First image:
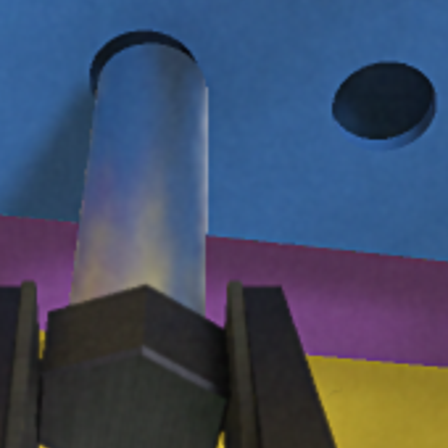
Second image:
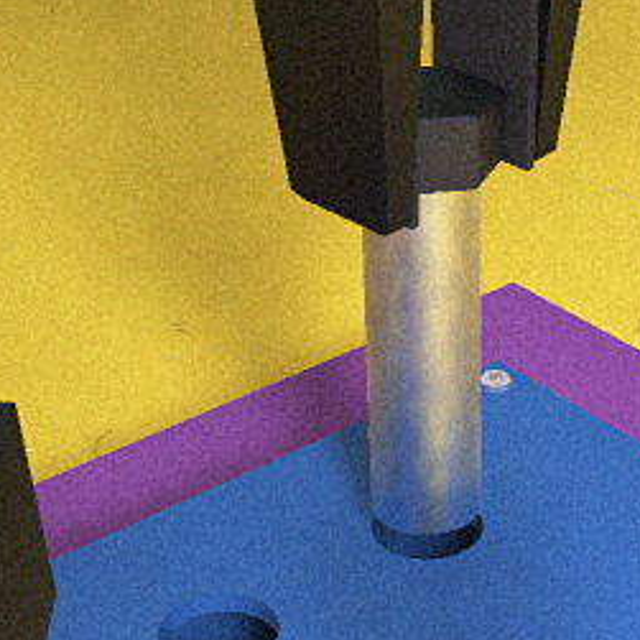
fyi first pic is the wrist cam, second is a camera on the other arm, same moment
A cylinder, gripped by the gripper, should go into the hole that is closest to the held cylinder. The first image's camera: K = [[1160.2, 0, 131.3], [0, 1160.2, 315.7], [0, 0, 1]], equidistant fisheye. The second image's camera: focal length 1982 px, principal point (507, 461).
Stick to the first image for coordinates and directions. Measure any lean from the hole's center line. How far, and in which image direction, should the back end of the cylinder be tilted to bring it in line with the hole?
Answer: 2° to the right
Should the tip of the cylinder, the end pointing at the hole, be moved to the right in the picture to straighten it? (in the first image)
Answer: No
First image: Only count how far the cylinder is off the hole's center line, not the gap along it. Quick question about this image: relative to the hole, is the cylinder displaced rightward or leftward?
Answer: It's displaced rightward.
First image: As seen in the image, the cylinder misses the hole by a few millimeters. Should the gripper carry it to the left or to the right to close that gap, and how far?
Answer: To the left, 1.0 mm
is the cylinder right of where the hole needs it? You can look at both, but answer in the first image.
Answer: yes
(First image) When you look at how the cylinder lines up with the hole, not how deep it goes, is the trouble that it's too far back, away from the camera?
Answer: No
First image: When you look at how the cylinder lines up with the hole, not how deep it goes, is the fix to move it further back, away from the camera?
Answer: Yes
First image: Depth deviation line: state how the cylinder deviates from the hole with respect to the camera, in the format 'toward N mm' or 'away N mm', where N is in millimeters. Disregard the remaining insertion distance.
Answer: toward 0.9 mm
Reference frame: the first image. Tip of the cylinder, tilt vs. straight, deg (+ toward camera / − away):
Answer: 2°
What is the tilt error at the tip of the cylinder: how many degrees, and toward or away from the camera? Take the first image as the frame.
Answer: 2° toward the camera
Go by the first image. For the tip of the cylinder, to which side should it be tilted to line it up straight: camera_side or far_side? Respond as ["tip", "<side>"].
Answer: ["tip", "far_side"]
